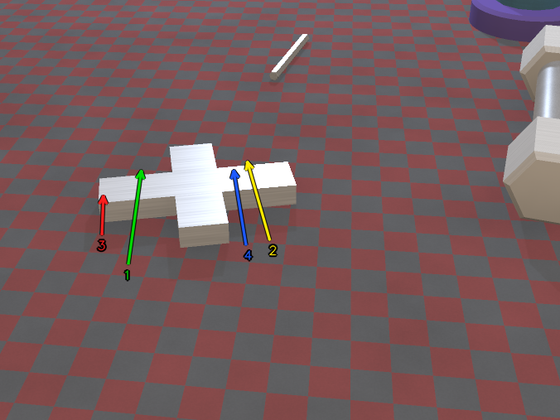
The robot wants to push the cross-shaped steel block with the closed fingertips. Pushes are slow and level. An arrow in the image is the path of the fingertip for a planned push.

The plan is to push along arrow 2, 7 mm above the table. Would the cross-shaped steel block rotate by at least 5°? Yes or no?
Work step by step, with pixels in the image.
The push goes from (269, 239) to (247, 162).
In the image, it goes mostly up.
The center of mass is at (197, 191).
The push's line passes right of the center of mass.
Pushing up, right of the center of mass, turns it counterclockwise.
Answer: Yes
